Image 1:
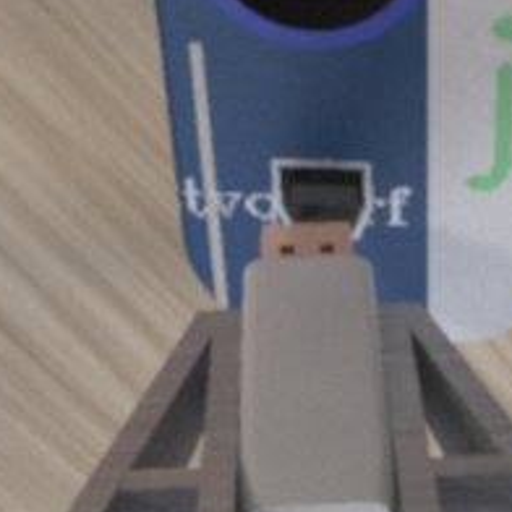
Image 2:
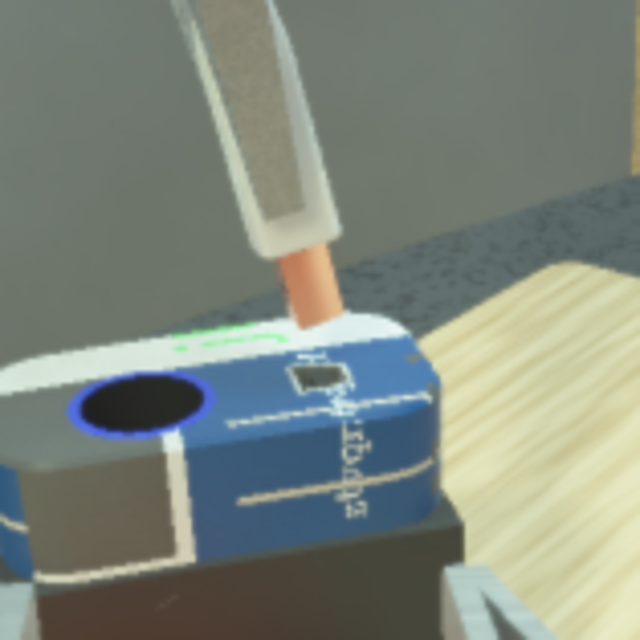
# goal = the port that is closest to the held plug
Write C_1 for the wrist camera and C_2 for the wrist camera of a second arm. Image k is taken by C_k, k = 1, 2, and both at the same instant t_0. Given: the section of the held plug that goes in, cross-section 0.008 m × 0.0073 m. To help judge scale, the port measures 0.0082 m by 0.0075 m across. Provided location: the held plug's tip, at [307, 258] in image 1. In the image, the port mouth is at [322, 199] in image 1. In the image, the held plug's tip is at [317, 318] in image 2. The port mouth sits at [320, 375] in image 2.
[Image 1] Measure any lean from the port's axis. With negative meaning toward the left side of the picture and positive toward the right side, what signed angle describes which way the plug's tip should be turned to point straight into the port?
+7°
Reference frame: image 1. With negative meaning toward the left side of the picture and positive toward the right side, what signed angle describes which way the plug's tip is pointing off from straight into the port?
-7°
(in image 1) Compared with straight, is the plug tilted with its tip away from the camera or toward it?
It's tilted with its tip away from the camera.
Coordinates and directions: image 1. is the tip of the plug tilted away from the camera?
yes
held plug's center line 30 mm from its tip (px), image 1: [314, 431]
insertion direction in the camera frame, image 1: [0.11, -0.64, 0.76]
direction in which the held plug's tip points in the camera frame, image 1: [-0.05, -0.50, 0.87]
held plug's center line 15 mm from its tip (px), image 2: [291, 223]
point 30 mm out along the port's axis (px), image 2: [310, 190]
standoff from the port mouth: 10 mm
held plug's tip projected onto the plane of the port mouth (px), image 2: [320, 376]
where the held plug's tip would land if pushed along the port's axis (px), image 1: [321, 199]
